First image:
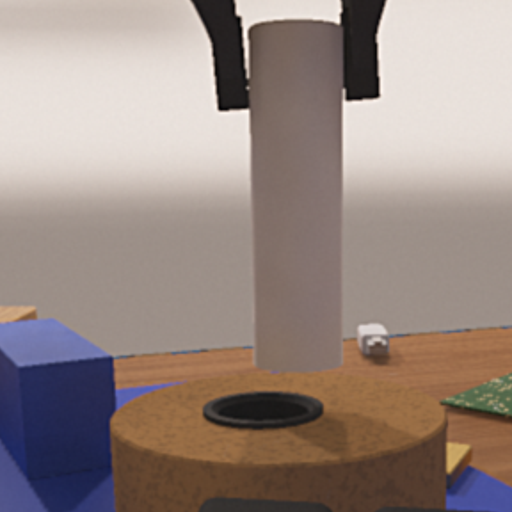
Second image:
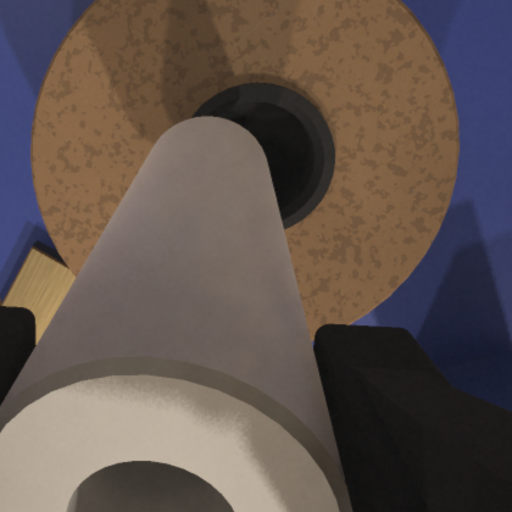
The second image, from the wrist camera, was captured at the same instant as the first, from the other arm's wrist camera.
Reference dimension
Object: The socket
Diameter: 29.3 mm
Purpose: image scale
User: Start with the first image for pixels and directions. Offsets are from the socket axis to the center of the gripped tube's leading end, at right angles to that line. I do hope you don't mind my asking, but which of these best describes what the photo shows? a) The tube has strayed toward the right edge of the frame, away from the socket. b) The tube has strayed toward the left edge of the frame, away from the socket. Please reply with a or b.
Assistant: a

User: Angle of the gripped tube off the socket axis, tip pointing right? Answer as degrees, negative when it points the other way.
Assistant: 0

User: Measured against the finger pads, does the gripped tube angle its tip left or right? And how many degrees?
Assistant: 4° left

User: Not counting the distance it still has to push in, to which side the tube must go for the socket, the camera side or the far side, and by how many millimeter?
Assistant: To the camera side, 1.8 mm.

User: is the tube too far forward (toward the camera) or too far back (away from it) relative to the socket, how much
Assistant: too far back, 1.8 mm

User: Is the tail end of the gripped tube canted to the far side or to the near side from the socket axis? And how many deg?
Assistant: 1° to the far side

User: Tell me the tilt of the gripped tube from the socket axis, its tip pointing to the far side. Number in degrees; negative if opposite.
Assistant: -1
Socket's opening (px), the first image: (263, 406)
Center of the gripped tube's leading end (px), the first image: (298, 363)
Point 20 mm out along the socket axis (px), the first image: (261, 344)
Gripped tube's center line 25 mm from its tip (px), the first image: (297, 284)
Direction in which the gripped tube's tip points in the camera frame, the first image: [0.01, 0.98, 0.20]
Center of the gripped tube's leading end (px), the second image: (206, 177)
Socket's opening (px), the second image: (254, 162)
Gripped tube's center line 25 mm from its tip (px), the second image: (201, 210)
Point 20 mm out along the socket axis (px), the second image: (259, 181)
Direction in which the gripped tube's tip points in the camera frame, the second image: [0.16, -0.32, 0.94]
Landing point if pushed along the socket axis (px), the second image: (207, 165)
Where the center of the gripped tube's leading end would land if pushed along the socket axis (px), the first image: (298, 403)
